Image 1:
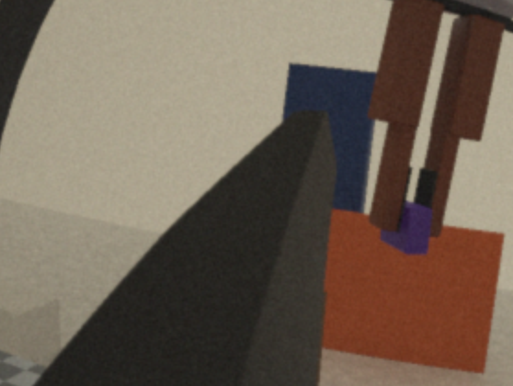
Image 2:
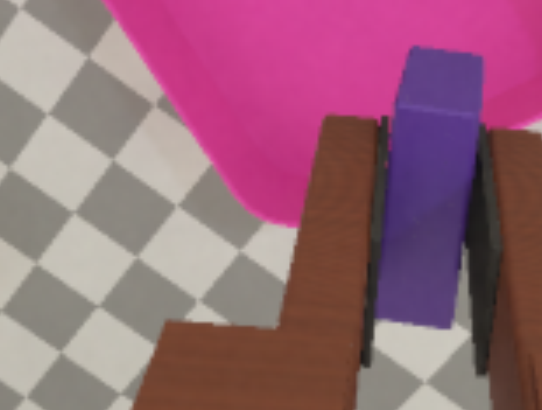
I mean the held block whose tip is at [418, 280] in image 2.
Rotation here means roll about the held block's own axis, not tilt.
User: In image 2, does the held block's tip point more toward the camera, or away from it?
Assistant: away

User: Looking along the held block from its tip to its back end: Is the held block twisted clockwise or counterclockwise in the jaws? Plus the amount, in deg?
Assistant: 5° counterclockwise

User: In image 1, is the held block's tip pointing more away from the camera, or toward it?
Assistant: toward

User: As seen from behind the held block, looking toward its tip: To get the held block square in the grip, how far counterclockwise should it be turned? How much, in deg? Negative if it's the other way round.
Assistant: +5

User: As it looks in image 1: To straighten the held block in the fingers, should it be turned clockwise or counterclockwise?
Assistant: clockwise
